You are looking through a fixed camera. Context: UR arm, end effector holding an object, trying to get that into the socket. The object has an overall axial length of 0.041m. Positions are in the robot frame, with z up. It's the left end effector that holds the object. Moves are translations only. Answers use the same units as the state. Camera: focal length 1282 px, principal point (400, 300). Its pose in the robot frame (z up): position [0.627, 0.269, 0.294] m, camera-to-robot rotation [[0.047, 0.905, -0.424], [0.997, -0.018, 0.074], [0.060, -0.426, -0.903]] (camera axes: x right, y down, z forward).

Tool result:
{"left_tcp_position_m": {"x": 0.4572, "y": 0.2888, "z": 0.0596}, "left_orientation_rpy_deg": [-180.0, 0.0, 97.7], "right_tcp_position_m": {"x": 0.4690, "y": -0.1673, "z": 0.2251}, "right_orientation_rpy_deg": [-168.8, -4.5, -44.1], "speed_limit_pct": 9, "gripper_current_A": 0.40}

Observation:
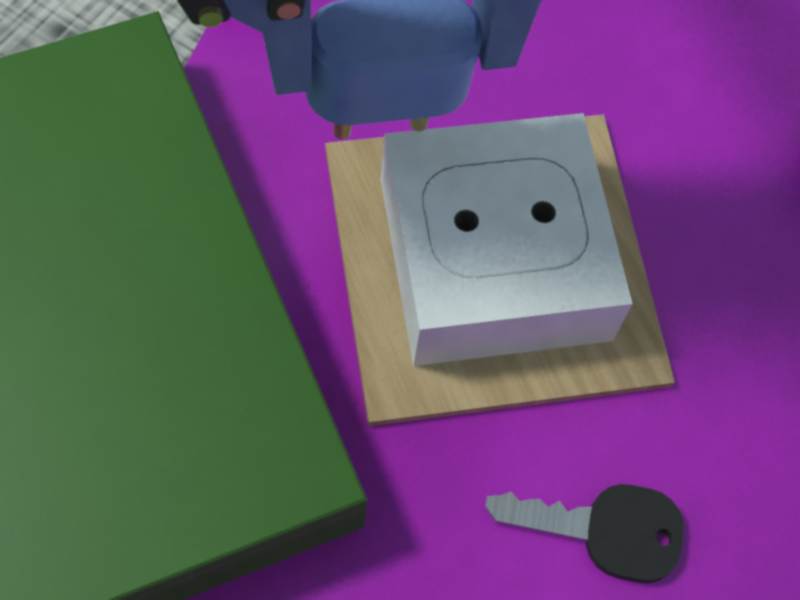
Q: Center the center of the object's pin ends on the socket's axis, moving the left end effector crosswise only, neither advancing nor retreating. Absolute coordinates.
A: {"x": 0.4797, "y": 0.3182, "z": 0.0596}
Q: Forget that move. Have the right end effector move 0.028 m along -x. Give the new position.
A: {"x": 0.4410, "y": -0.1673, "z": 0.2251}
